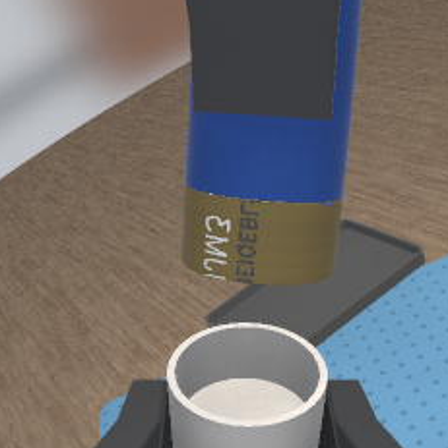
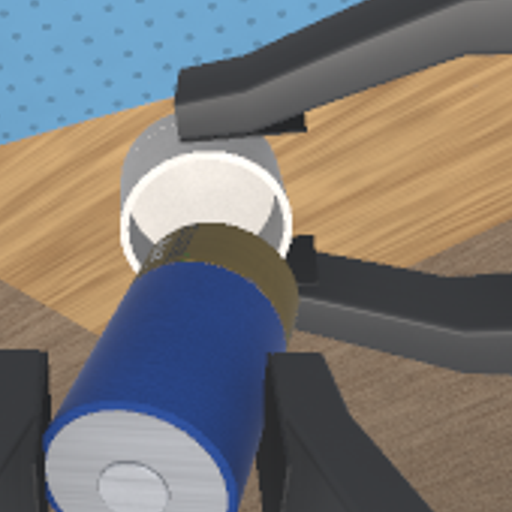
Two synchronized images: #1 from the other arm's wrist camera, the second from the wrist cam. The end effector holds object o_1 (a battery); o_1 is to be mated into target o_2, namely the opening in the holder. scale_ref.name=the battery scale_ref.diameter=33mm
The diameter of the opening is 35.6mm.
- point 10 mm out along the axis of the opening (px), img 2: (209, 251)
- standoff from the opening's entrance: 30.7 mm
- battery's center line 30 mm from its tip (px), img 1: (268, 126)

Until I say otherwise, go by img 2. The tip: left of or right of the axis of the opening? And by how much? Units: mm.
right, 0.8 mm

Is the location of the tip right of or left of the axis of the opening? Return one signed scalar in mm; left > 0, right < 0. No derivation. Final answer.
-0.8

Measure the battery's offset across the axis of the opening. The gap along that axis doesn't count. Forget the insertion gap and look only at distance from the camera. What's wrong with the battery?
Too close to the camera.
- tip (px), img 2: (218, 294)
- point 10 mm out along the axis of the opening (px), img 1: (248, 337)

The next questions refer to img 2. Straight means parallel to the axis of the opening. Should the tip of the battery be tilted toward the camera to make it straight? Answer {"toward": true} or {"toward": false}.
{"toward": true}

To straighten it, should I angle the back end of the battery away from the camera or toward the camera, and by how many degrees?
Away from the camera, 4 degrees
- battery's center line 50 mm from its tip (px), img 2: (153, 445)
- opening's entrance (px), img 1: (247, 369)
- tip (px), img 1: (257, 264)
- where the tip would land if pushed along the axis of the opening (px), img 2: (209, 223)
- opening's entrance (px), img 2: (206, 230)
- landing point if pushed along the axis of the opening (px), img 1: (254, 371)

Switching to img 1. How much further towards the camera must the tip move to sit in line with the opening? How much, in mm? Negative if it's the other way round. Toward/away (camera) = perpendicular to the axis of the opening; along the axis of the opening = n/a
-0.7
